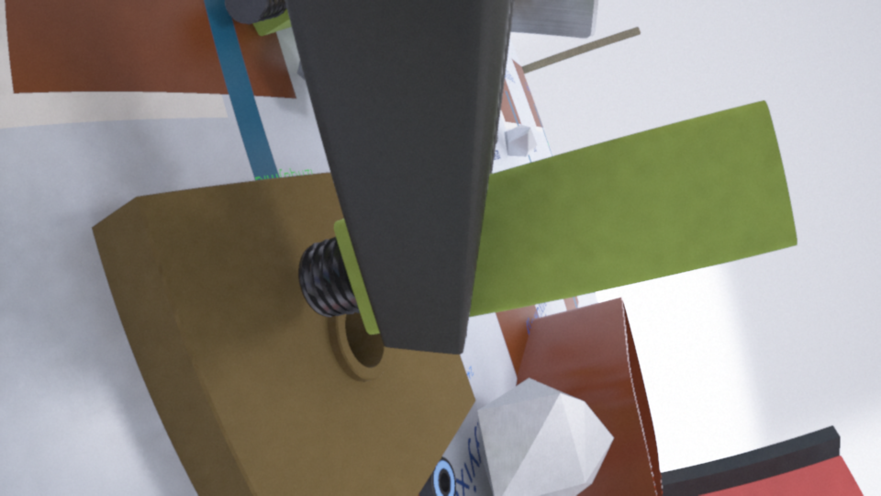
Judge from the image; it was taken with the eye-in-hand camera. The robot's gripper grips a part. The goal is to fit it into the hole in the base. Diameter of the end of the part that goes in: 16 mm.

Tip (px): (322, 280)
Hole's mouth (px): (365, 333)
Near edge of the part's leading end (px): (299, 284)
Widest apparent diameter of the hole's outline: 68 px
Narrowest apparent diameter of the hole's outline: 37 px
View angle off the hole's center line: 58°
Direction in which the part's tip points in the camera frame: [-0.87, 0.22, 0.45]
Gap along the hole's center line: 0.0052 m
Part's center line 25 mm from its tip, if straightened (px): (429, 247)
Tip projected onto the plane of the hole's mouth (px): (303, 286)
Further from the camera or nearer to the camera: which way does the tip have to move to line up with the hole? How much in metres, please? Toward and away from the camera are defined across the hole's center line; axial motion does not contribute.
Further, 0.0188 m
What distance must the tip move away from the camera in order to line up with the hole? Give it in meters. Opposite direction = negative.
0.0188
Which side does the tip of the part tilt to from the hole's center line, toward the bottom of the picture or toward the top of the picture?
Up
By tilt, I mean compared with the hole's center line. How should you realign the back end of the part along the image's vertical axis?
Tilt it up
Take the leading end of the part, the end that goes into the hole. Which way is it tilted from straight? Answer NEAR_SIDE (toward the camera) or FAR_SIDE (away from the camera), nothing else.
FAR_SIDE
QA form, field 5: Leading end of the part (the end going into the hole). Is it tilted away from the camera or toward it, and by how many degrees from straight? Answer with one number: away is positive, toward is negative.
5°
